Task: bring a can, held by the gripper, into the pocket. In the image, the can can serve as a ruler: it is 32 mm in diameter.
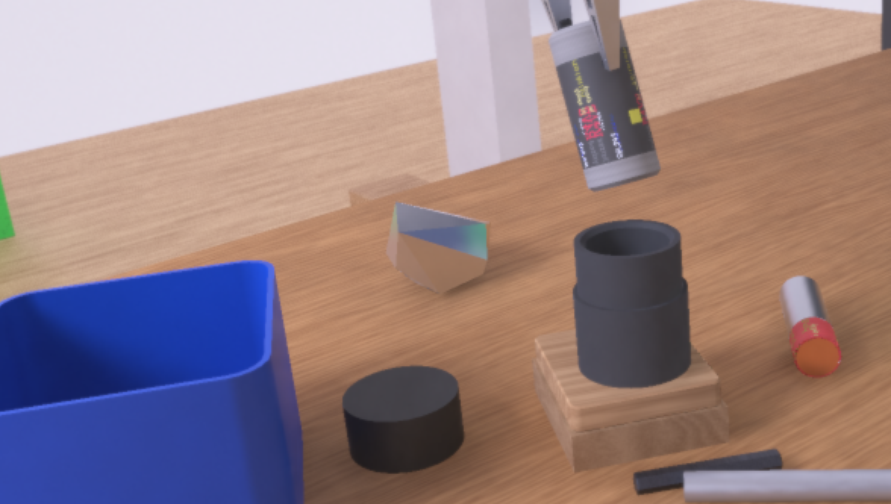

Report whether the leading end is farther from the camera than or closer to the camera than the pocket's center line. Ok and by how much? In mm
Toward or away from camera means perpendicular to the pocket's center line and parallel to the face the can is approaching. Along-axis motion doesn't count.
24.6 mm farther
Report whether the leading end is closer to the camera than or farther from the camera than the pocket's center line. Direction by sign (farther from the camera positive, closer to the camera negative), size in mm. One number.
24.6
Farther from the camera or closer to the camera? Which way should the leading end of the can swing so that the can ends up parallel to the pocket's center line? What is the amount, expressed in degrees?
17° farther
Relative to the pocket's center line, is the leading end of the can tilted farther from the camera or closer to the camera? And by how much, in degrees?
17° closer
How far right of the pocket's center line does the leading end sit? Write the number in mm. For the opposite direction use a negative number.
0.9
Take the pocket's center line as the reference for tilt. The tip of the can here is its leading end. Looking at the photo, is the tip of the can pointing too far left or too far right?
It's pointing too far right.
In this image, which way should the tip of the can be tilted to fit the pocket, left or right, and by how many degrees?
Left, 11 degrees
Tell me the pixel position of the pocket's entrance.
(626, 238)
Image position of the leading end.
(625, 183)
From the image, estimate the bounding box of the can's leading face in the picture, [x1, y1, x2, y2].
[594, 174, 657, 191]
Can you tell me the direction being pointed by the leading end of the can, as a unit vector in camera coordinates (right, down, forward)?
[0.26, 0.96, 0.03]
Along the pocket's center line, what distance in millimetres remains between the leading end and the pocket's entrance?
15.6 mm
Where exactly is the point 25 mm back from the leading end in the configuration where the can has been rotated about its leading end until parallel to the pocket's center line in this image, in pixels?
(622, 126)
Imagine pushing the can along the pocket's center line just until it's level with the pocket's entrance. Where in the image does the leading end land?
(627, 217)
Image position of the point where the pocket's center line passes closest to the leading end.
(624, 202)
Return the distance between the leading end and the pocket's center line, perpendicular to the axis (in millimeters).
24.6
